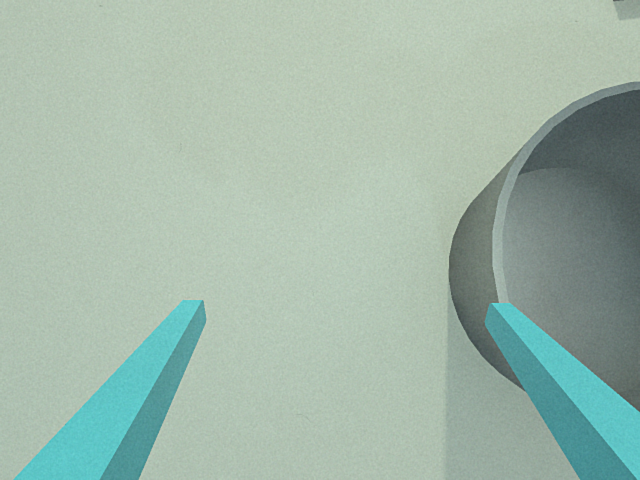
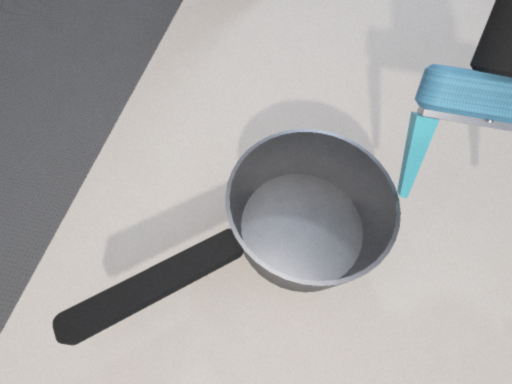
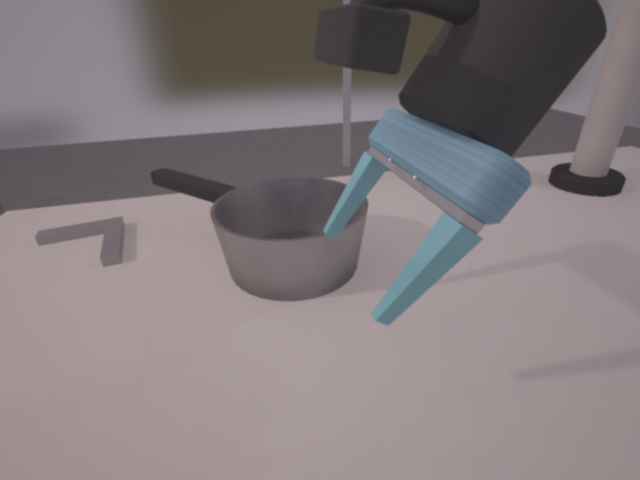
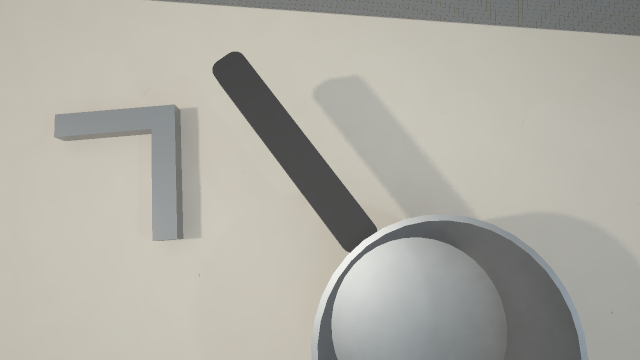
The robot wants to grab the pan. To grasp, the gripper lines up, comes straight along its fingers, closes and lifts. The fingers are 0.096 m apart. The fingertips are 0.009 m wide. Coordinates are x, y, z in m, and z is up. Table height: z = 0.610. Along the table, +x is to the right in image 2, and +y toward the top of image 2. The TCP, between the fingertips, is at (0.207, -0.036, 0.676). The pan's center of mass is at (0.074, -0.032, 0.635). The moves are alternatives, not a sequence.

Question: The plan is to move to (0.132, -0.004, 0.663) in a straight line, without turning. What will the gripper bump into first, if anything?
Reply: The pan

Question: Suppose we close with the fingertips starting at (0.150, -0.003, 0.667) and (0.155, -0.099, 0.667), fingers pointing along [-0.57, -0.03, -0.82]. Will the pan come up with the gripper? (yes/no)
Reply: no

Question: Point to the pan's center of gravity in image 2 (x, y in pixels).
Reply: (297, 221)

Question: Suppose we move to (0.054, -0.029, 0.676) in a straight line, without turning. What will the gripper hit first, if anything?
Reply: The pan
